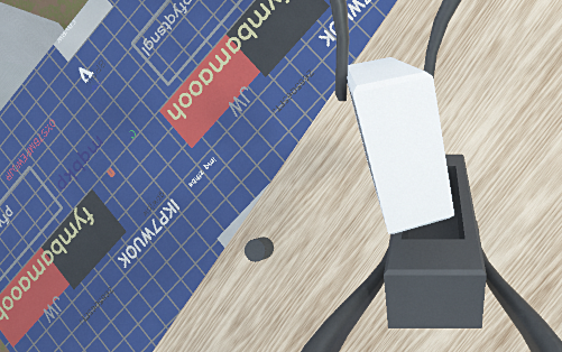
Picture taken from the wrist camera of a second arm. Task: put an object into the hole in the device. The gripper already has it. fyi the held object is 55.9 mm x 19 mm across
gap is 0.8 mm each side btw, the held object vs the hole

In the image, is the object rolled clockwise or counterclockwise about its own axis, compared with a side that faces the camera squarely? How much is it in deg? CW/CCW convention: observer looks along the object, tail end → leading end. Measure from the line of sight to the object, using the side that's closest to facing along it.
Counterclockwise, 6 deg
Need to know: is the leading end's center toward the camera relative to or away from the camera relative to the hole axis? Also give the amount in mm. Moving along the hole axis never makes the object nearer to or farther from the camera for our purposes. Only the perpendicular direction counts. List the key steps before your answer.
Leading end at (403, 188), hole at (433, 195)
Gap along the axis ≈ 10.4 mm
Pushed straight in, it lands at (404, 214)
Its miss has a component of 17.5 px toward the camera
Scale that way ≈ 1.35 px/mm
Offset = 17.5 / 1.35 = 13.0 mm
Final answer: Toward, 13.0 mm
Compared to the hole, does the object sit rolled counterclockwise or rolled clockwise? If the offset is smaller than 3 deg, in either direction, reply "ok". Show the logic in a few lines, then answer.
Across its leading end, its midline runs from (380, 194) to (426, 182)
Matched to the hole, that would run from (380, 191) to (427, 185)
So it's rolled about 16° counterclockwise
Final answer: Counterclockwise
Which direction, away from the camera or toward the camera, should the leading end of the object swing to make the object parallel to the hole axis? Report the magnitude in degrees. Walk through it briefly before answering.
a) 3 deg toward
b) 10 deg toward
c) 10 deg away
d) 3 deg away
If it were straight, the object would be seen about 62° from end-on
It's seen about 65° from end-on
Its tail end leans 65 - 62 = 3° away from the camera, so its leading end points toward the camera
Final answer: d
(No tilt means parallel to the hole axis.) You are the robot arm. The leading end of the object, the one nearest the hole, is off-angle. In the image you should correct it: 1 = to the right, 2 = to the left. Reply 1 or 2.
2
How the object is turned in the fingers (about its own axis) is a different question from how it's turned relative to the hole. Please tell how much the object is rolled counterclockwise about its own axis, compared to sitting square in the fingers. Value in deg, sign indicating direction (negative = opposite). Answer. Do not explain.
14
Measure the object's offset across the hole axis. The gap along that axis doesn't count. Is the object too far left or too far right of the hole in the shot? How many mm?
Left, 10.8 mm
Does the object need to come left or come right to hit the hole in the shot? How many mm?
Right, 10.8 mm
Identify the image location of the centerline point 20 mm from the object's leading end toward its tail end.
(392, 133)
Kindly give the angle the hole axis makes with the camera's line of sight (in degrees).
61 deg
